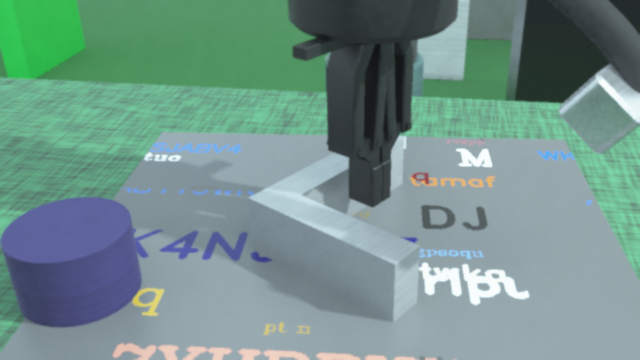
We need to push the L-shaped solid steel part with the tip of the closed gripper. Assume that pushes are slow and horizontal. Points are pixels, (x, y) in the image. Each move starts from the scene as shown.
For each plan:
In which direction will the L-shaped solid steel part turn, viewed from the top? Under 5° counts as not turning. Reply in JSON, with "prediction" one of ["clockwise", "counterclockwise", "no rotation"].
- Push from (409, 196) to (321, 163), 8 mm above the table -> {"prediction": "counterclockwise"}
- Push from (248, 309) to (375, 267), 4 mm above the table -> {"prediction": "counterclockwise"}
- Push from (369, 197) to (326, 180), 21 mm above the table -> {"prediction": "counterclockwise"}
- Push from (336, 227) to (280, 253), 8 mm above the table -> {"prediction": "no rotation"}
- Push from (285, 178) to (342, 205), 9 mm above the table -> {"prediction": "clockwise"}
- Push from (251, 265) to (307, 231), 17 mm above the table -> {"prediction": "no rotation"}
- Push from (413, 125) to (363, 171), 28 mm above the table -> {"prediction": "no rotation"}
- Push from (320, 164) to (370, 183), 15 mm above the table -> {"prediction": "clockwise"}
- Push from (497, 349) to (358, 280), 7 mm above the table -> {"prediction": "clockwise"}
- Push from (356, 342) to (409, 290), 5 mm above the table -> {"prediction": "counterclockwise"}
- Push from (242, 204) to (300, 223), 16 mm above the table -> {"prediction": "counterclockwise"}
